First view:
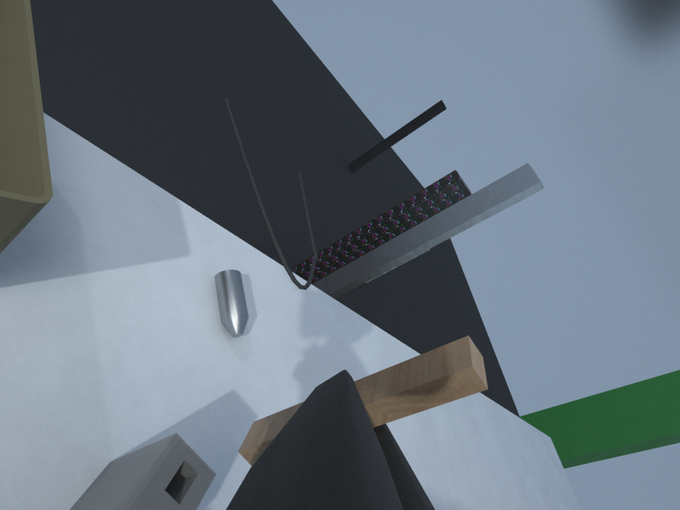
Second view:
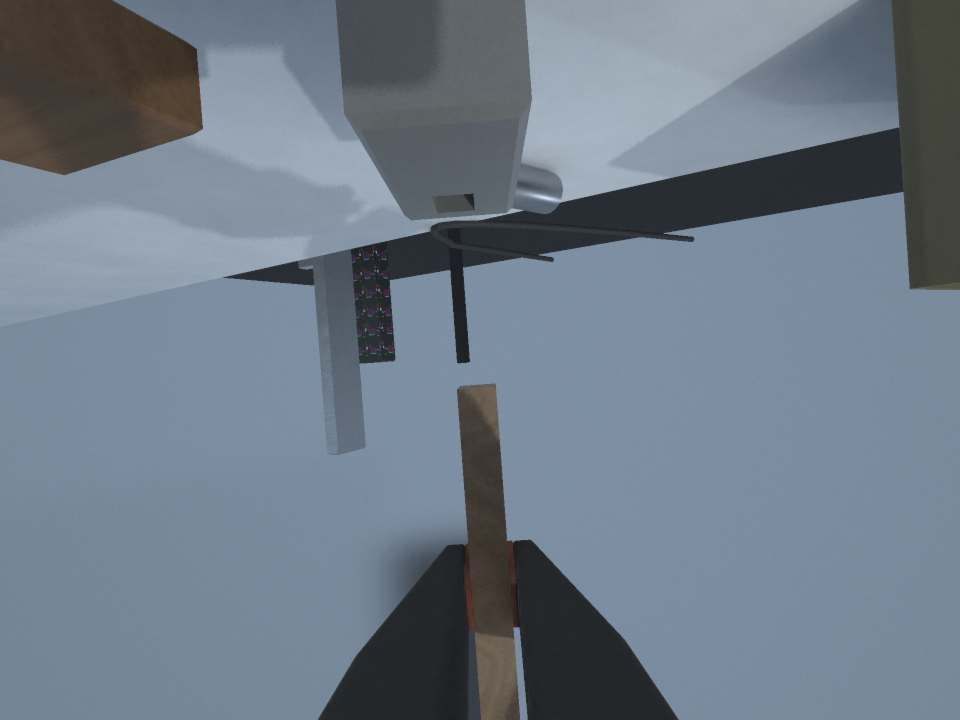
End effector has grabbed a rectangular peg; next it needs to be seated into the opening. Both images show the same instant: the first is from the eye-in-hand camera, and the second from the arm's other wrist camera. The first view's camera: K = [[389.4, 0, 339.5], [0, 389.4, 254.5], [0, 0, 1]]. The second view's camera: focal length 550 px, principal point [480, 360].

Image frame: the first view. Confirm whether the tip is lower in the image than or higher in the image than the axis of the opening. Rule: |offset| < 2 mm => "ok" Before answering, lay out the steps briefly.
Tip at [253, 443], opening at [182, 481]
Gap along the axis ≈ 40.4 mm
Pushed straight in, it lands at [184, 469]
Its miss has a component of 10.9 px toward the top of the picture
Scale that way ≈ 2.69 px/mm
Offset = 10.9 / 2.69 = 4.1 mm
Answer: higher
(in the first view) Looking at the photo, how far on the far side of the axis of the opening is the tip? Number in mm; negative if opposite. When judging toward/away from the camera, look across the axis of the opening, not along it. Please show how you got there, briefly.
The first view: tip at [253, 443], opening at [182, 481]
The second view: tip at [477, 386], opening at [454, 203]
Let g be the gap along the axis, d the offset away from the first view's camera, and s the offset downward in the first view
s ≈ -4.0 mm
In the first view it looks 25.1 mm out along the axis: 0.58 g + 0.81 d + 0.01 s = 25.1
In the second view it looks 40.1 mm out along the axis: 0.96 g + 0.21 d - 0.15 s = 40.1
Solving: g = 40.7 mm, d = 1.9 mm
Answer: 1.9
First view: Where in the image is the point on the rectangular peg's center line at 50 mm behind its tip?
[363, 403]
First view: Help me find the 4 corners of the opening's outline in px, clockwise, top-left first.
[184, 459], [198, 473], [179, 504], [164, 490]
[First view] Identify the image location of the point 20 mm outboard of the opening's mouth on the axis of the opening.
[214, 470]
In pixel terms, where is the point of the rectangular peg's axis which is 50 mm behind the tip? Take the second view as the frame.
[493, 604]
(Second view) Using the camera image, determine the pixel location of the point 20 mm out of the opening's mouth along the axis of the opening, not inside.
[461, 295]
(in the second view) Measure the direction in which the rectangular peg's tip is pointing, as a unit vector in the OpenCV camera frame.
[-0.07, -1.00, -0.01]
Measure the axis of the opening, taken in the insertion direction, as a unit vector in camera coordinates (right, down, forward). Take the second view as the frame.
[-0.07, -1.00, -0.01]
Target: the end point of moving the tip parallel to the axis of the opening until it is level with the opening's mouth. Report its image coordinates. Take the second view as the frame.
[464, 208]
